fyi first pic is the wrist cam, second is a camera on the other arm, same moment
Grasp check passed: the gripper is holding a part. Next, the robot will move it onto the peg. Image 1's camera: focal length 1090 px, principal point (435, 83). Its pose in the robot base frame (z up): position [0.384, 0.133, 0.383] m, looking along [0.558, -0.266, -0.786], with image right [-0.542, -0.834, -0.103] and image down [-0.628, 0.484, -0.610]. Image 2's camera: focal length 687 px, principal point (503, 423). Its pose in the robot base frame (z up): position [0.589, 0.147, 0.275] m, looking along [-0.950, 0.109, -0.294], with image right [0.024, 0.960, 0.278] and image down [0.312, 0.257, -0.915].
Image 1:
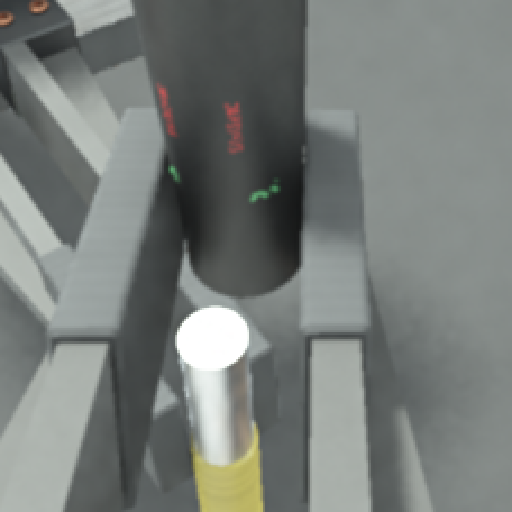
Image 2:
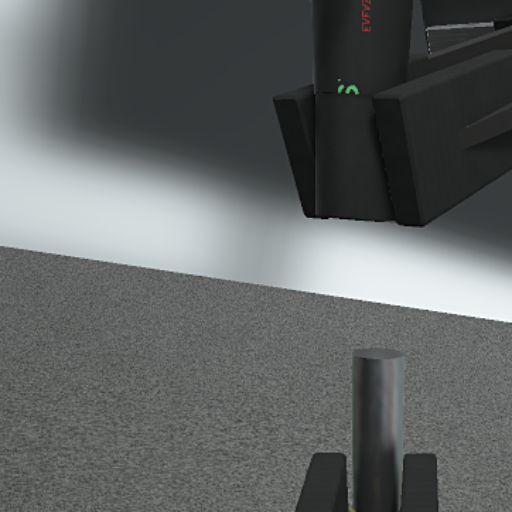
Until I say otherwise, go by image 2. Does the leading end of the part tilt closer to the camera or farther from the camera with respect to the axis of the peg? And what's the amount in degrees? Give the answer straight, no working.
1° farther

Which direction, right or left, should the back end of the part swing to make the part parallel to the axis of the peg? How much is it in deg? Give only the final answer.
1° left

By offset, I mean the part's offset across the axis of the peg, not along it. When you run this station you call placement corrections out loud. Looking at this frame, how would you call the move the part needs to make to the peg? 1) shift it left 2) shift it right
2

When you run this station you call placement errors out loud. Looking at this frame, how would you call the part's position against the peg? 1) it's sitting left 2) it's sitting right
1

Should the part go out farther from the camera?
No
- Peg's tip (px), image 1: (212, 337)
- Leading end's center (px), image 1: (247, 249)
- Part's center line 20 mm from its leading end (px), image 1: (236, 145)
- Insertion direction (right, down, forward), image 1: [-0.09, 0.69, 0.72]
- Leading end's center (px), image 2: (358, 218)
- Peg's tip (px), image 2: (378, 353)
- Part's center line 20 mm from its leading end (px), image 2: (360, 96)
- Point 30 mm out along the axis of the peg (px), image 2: (380, 180)
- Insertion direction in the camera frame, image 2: [-0.06, 0.95, 0.30]
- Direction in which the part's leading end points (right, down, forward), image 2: [-0.09, 0.95, 0.31]
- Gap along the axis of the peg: 23.4 mm
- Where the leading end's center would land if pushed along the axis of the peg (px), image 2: (358, 347)
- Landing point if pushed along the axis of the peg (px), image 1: (253, 345)

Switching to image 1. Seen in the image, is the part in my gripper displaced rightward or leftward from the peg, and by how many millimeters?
Rightward, 5.6 mm

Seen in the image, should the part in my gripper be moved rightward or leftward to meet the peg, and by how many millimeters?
Leftward, 5.6 mm

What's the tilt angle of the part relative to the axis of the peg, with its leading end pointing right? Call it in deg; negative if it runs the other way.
1

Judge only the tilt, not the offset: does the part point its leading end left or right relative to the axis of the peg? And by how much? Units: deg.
1° right
